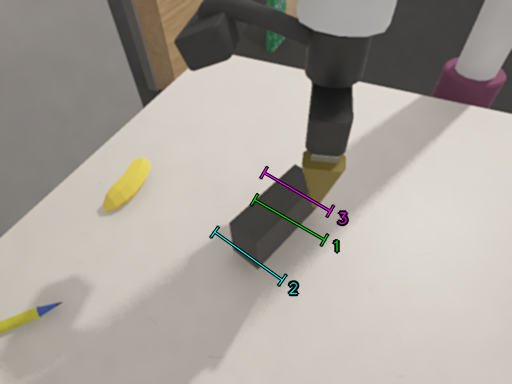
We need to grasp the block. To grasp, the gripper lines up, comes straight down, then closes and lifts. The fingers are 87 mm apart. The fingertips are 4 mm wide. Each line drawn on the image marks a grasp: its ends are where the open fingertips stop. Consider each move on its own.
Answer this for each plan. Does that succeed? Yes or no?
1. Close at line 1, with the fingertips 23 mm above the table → Yes
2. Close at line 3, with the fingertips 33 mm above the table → Yes
